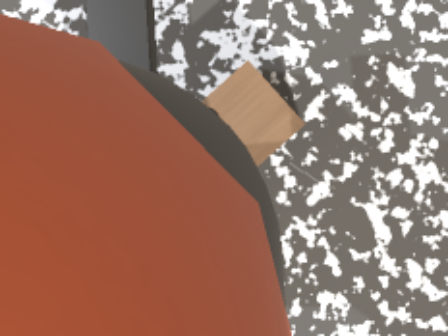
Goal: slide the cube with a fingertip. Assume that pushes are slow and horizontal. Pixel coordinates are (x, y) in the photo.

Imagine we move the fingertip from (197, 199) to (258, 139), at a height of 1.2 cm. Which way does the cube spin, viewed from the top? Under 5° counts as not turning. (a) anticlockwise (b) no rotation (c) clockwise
a
